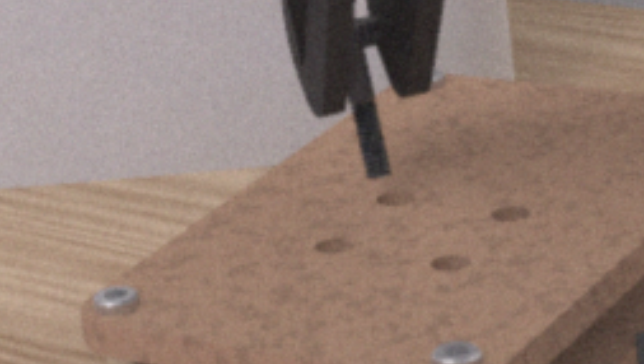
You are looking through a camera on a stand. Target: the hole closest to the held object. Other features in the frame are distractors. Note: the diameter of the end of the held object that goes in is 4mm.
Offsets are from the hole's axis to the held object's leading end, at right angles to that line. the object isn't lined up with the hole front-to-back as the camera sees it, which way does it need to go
forward, toward the camera

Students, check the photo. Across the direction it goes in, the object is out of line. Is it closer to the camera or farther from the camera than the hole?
Farther

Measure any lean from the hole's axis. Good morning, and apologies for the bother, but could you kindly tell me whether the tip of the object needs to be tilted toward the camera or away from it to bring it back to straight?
Away

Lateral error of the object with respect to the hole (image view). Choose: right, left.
Left

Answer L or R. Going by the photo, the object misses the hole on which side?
L

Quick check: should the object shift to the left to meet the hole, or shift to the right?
It should shift to the right.

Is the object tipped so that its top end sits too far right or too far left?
left

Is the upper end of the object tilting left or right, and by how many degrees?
Left, 6 degrees

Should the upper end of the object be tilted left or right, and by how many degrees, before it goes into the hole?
Right, 6 degrees
